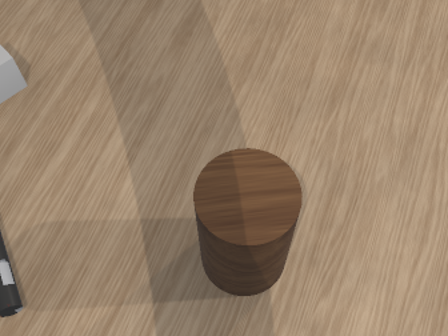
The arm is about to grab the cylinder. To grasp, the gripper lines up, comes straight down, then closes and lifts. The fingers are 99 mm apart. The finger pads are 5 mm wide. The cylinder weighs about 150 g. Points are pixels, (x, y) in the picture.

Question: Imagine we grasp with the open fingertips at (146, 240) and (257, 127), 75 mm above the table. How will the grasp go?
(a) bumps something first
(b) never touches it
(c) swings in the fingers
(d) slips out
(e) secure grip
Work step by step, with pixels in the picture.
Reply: Way in: clear.
The fingers overlap it by 20 mm from their tips.
They meet a corner or a slope.
That's too steep for friction to hold.
Answer: d
